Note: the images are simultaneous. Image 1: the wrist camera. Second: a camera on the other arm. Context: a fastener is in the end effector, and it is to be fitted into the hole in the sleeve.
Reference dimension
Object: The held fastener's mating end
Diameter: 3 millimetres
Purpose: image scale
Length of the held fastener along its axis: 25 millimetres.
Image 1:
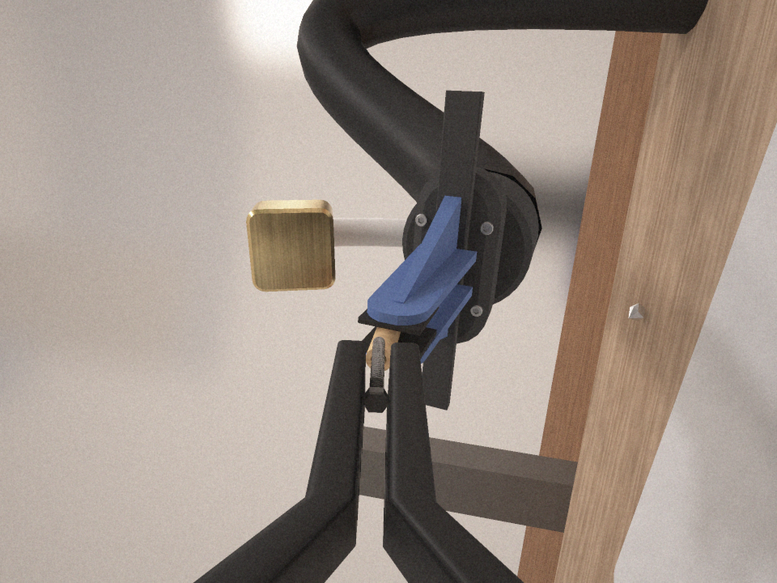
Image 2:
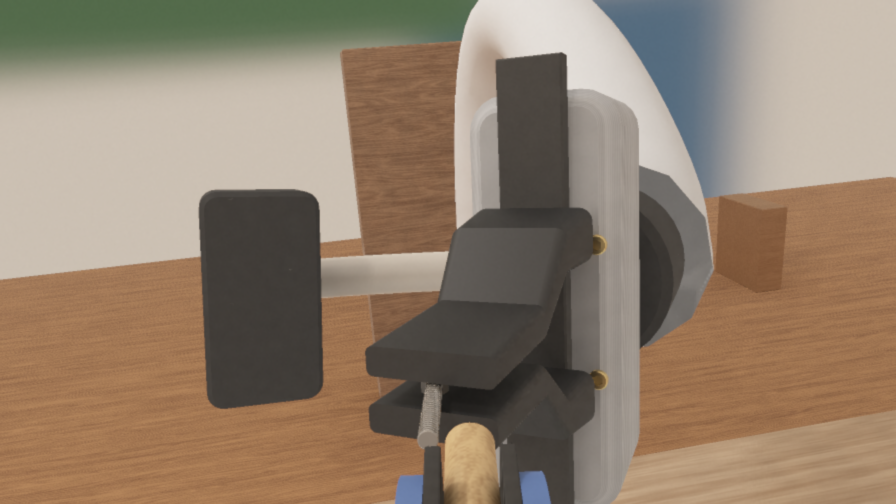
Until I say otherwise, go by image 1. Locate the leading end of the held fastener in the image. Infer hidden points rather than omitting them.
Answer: (379,341)

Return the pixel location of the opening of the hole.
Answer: (378,359)

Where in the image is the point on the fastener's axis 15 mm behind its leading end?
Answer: (377,375)

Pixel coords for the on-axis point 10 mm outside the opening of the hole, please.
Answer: (371,381)

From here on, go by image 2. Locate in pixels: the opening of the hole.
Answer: (469,444)

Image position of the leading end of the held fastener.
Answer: (427,440)

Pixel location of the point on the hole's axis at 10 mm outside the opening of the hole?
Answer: (468,407)

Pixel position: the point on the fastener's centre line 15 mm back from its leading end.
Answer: (432,401)

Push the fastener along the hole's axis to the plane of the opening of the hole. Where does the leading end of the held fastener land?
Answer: (427,446)

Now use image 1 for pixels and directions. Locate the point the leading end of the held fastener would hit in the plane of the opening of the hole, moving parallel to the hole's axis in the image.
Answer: (380,338)

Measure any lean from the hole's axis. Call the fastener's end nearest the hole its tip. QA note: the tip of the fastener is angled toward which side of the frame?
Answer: Left

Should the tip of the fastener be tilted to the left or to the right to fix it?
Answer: The tip should be tilted to the right.

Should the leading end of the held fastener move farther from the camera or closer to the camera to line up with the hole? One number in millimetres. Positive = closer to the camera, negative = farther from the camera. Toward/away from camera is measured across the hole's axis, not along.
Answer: -5.7

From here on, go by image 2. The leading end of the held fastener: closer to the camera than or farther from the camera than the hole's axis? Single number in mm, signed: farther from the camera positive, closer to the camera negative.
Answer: 0.4

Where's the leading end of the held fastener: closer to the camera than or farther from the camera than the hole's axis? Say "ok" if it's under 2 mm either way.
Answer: ok
